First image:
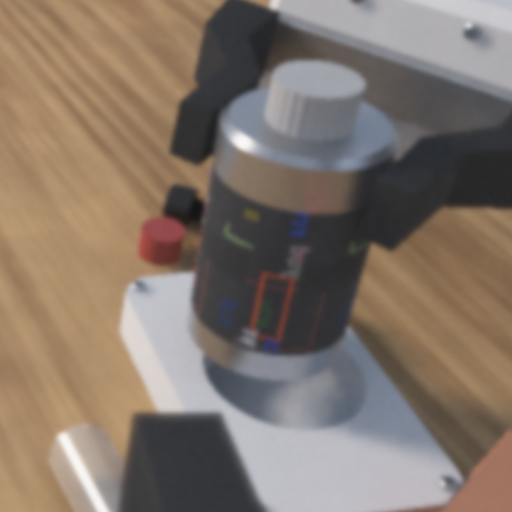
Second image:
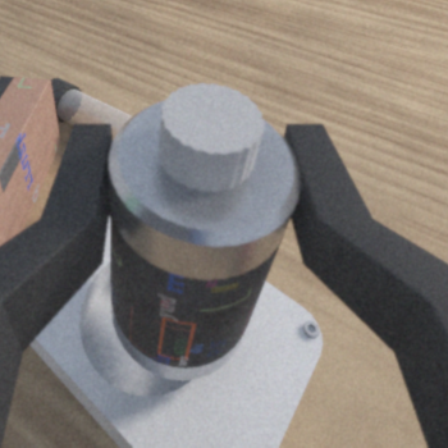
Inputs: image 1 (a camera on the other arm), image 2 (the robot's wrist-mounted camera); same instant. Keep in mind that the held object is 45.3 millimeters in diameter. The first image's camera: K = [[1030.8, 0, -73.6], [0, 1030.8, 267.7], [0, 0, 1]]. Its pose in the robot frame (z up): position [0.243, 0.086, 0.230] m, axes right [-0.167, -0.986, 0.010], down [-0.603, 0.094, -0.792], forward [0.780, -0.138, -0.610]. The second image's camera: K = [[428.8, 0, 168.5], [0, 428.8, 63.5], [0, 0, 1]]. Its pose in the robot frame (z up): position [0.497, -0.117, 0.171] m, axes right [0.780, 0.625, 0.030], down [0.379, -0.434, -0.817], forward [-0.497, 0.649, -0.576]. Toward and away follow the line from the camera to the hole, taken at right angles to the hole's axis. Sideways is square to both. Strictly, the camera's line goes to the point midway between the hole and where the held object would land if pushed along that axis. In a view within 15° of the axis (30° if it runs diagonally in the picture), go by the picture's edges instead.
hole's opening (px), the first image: (283, 372)
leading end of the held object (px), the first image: (261, 335)
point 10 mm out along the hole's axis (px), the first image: (290, 347)
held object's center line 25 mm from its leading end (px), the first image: (276, 268)
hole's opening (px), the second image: (150, 312)
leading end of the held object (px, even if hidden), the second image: (178, 302)
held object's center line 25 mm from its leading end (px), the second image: (185, 262)
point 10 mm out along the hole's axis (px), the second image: (150, 297)
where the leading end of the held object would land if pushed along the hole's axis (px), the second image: (177, 315)
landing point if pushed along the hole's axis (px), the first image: (256, 356)
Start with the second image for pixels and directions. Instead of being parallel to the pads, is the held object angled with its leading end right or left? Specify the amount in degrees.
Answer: 4° left
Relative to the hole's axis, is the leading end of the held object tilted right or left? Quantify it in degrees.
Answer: 3° left
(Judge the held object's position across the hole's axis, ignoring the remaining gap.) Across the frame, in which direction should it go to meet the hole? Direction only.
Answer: left
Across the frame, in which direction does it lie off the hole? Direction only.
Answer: right
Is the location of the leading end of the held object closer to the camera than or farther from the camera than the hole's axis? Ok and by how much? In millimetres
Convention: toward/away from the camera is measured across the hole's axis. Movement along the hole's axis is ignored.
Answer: 0.4 mm closer
